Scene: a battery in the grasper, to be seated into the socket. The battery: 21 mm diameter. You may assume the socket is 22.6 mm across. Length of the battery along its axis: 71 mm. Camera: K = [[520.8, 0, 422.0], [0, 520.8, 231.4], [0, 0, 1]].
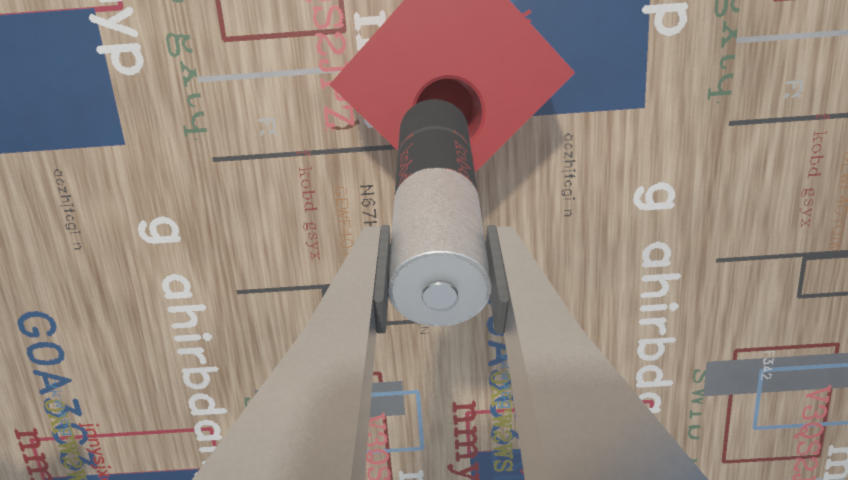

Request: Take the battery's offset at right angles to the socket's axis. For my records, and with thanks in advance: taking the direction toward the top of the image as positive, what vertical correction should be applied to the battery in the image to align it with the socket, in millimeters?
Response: +4.4 mm
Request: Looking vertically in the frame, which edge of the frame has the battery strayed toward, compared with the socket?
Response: The bottom edge
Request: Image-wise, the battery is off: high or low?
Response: Low
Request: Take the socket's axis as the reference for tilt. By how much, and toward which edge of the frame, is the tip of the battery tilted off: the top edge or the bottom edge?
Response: 22° toward the top edge
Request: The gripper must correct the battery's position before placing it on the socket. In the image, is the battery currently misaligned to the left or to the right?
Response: To the left
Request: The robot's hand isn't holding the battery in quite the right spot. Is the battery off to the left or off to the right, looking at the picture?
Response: It's off to the left.
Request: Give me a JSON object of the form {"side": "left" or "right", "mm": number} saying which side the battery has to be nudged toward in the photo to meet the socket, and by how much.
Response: {"side": "right", "mm": 5.2}
